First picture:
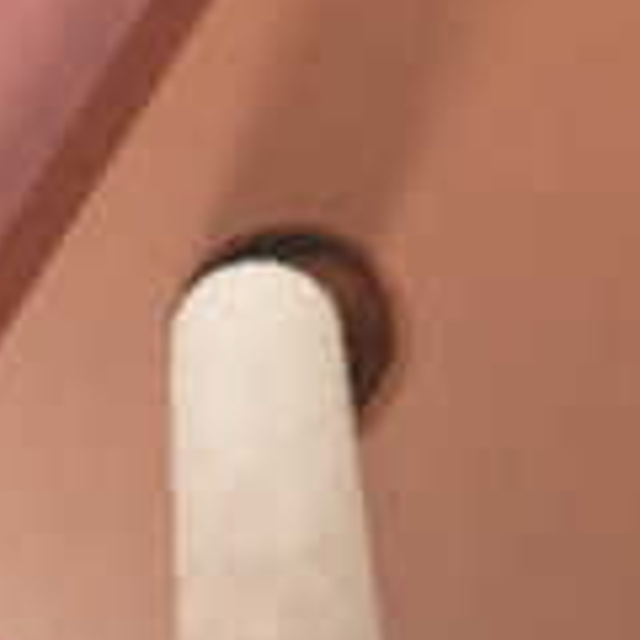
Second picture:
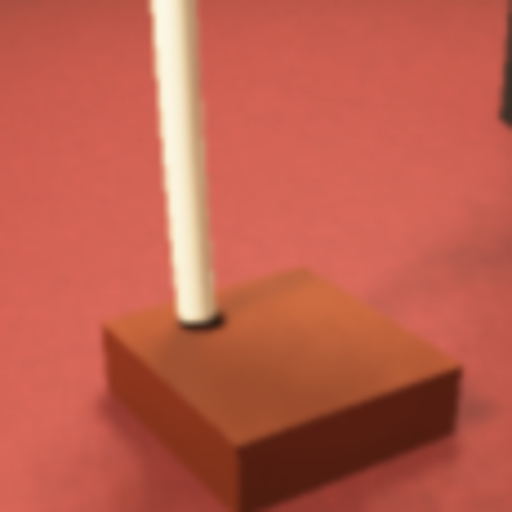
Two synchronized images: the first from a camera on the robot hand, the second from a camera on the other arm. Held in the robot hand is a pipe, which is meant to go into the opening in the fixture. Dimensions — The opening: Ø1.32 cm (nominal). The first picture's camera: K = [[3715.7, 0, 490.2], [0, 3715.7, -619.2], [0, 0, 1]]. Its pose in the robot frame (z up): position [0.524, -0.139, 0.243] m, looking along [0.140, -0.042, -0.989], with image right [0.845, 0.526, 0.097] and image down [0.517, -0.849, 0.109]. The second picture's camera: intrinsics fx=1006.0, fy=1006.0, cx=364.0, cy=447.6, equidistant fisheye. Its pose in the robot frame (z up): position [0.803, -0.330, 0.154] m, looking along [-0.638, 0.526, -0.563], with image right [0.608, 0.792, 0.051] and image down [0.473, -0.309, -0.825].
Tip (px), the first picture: [255, 342]
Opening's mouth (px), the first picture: [290, 342]
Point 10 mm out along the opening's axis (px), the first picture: [297, 404]
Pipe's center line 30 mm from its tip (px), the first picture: [276, 599]
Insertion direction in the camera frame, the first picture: [-0.10, -0.11, 0.99]
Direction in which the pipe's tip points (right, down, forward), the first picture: [-0.10, -0.20, 0.97]
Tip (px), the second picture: [197, 311]
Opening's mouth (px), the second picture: [202, 319]
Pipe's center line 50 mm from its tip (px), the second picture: [184, 151]
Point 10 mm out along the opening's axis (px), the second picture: [201, 288]
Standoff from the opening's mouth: 1.8 mm
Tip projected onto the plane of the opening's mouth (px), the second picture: [197, 317]
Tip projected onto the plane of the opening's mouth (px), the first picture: [254, 332]
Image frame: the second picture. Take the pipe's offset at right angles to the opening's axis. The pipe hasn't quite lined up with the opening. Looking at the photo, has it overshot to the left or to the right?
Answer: It has overshot to the left.
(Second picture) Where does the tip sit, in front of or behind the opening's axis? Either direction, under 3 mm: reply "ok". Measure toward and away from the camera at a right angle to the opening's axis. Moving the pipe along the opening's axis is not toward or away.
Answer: ok
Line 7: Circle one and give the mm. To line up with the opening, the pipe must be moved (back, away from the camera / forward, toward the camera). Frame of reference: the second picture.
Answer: Forward, toward the camera, 1.7 mm
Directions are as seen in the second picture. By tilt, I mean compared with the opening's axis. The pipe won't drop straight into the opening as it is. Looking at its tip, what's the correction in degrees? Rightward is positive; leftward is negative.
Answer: -3°
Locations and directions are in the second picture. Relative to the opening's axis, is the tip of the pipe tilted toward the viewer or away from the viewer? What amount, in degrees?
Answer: Away, 5°
